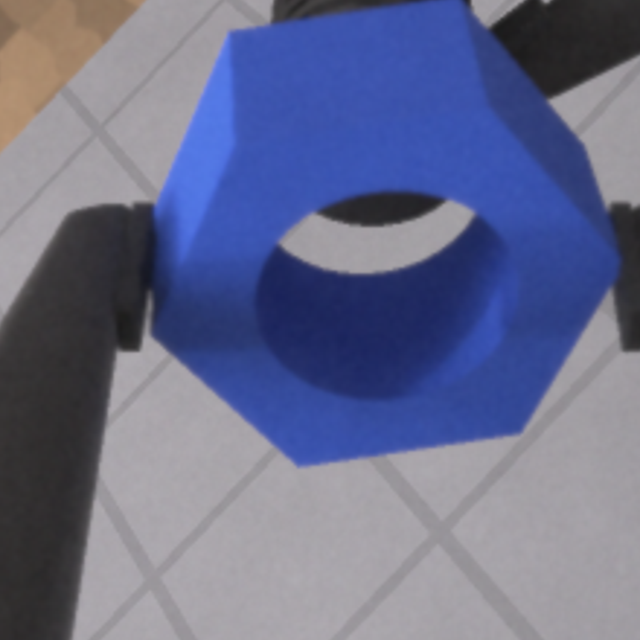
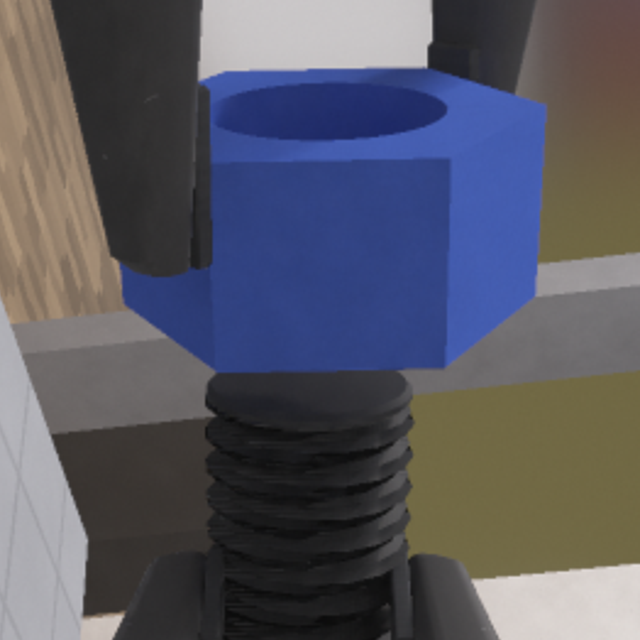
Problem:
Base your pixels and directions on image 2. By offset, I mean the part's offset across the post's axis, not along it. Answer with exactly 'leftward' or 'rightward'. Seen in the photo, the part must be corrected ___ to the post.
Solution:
leftward
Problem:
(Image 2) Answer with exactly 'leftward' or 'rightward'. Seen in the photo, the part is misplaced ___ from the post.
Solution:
rightward
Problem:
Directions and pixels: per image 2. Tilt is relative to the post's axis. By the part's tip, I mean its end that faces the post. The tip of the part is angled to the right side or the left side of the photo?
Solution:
It is angled to the right side.
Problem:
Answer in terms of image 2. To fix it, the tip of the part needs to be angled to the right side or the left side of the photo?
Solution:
It needs to be angled to the left side.
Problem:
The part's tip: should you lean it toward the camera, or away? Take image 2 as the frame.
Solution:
toward
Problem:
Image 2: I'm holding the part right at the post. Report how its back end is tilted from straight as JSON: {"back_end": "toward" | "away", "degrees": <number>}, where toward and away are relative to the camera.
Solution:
{"back_end": "toward", "degrees": 5}
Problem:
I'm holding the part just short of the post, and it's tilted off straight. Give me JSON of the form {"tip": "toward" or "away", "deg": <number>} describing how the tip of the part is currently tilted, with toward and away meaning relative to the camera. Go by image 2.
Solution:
{"tip": "away", "deg": 5}
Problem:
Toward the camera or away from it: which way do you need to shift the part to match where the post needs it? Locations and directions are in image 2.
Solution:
Away
